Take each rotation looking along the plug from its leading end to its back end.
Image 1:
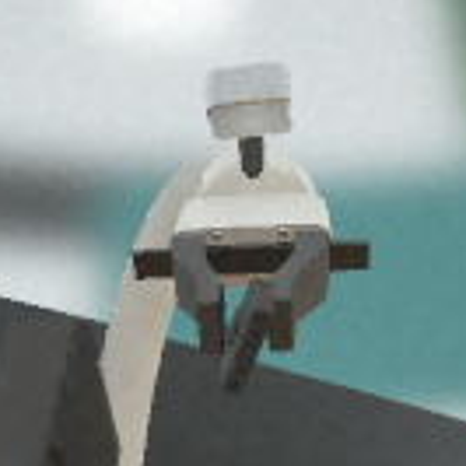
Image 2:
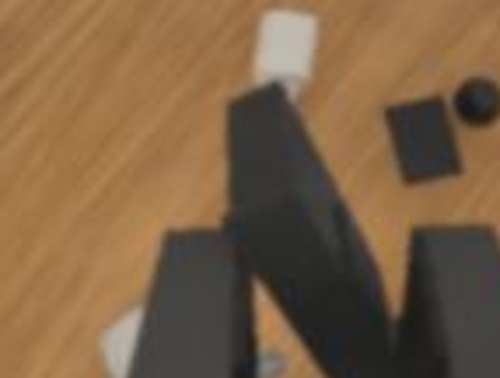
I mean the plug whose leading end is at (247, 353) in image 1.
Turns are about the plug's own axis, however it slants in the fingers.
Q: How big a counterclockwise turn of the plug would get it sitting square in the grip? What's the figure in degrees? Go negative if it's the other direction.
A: +24
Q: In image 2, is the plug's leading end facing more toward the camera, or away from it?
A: Away
